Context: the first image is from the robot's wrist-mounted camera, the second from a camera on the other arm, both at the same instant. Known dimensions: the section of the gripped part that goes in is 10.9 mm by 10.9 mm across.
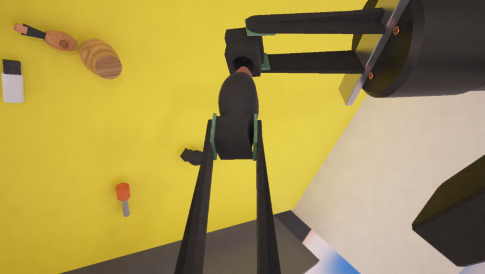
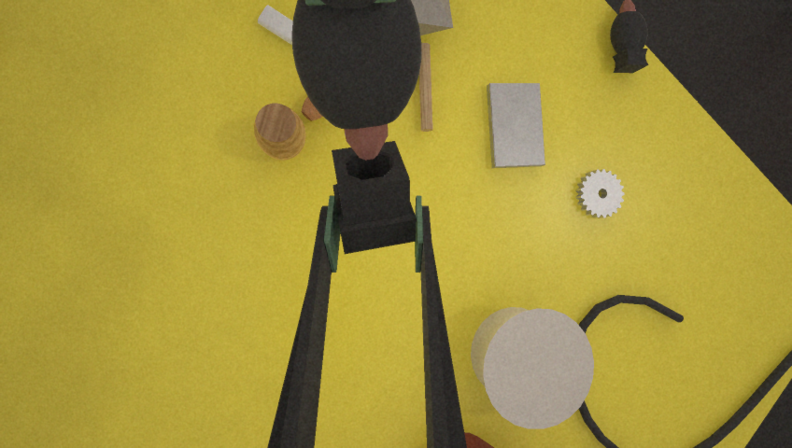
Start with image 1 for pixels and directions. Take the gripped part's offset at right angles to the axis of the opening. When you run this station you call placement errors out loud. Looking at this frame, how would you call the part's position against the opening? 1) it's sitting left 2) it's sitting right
2
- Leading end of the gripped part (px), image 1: [243, 69]
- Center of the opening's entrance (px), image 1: [243, 65]
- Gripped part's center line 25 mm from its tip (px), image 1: [239, 100]
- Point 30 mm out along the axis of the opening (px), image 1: [238, 102]
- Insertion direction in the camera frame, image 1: [0.09, -0.82, 0.56]
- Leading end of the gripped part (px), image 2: [368, 154]
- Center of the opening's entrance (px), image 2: [368, 163]
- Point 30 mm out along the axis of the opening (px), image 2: [357, 56]
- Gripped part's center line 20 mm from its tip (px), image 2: [361, 84]
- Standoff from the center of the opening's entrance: 3.6 mm
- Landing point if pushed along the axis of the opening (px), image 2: [369, 165]
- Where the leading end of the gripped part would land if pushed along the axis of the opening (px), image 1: [244, 65]
